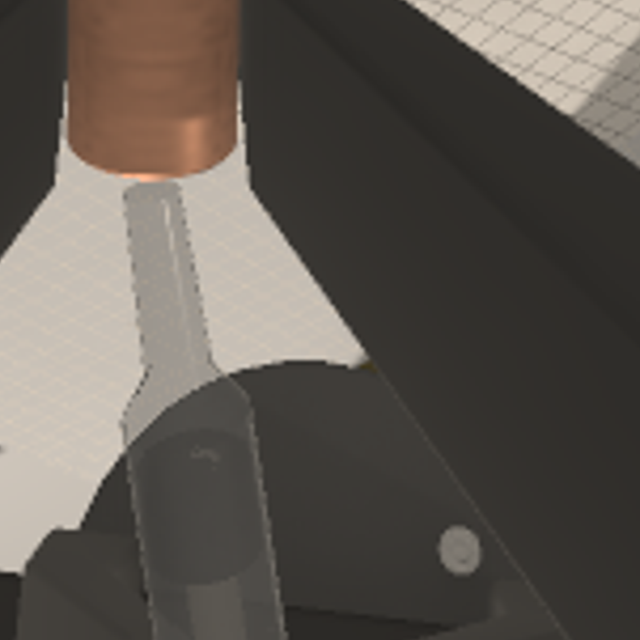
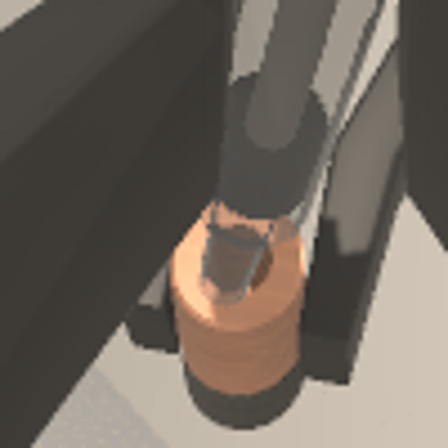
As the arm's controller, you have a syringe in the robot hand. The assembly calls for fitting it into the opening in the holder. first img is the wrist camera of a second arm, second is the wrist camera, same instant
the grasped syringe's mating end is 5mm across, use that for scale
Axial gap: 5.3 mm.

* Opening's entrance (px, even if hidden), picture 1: (151, 143)
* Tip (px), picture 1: (151, 190)
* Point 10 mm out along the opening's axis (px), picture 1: (150, 284)
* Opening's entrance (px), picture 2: (237, 259)
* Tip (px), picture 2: (223, 280)
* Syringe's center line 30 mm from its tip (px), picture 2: (279, 96)
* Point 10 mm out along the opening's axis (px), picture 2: (233, 205)
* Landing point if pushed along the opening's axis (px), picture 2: (226, 307)
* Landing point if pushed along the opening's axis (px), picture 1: (152, 117)
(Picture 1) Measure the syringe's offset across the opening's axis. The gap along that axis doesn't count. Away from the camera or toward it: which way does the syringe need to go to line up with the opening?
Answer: toward
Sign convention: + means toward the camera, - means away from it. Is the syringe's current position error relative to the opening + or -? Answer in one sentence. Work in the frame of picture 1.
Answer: The error is -.
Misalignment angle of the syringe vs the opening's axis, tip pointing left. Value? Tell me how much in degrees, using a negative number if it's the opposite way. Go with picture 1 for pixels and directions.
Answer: +9
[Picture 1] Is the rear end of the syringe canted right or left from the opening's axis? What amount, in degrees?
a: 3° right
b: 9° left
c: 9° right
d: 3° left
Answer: c
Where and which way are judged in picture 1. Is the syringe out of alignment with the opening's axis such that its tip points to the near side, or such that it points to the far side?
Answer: Far side
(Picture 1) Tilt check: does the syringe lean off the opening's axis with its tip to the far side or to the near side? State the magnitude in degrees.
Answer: Far side, 2°
